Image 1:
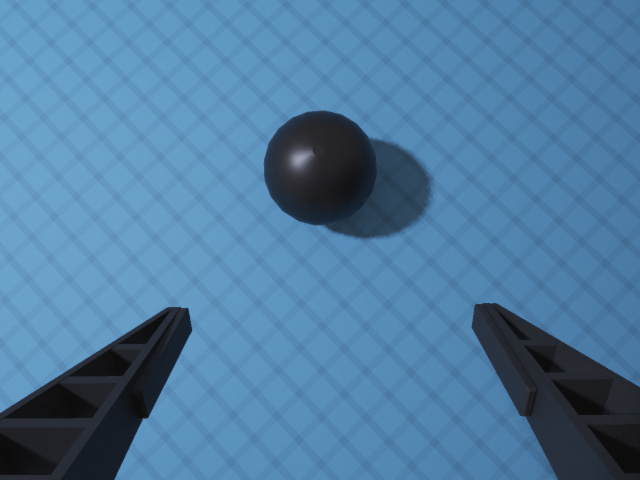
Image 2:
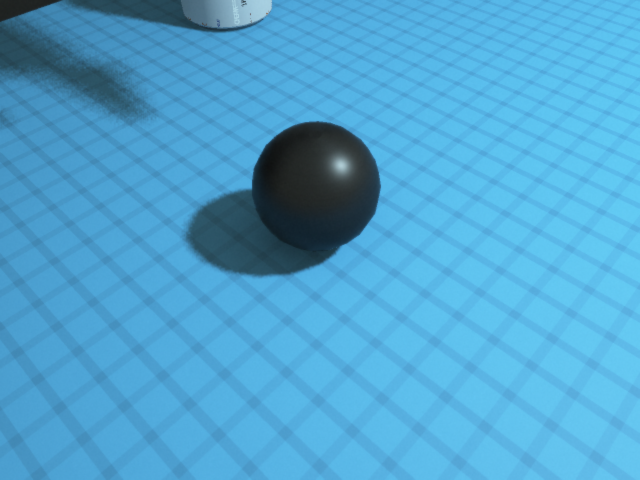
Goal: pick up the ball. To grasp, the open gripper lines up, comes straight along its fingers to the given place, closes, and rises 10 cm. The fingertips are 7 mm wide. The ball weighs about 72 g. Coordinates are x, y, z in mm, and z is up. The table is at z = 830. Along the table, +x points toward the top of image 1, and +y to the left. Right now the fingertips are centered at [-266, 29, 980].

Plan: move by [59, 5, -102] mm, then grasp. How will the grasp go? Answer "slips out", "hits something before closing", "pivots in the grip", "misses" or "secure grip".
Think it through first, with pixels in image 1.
Open fingertips: [252, 185] and [386, 183]
Their height above the table: 48 mm
Way in: clear.
The fingers overlap it by 8 mm from their tips.
They meet a corner or a slope.
That's too steep for friction to hold.
Answer: slips out

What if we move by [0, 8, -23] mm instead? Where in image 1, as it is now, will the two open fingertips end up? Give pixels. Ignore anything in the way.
[191, 313] and [418, 310]

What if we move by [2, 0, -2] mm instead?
[193, 309] and [469, 306]
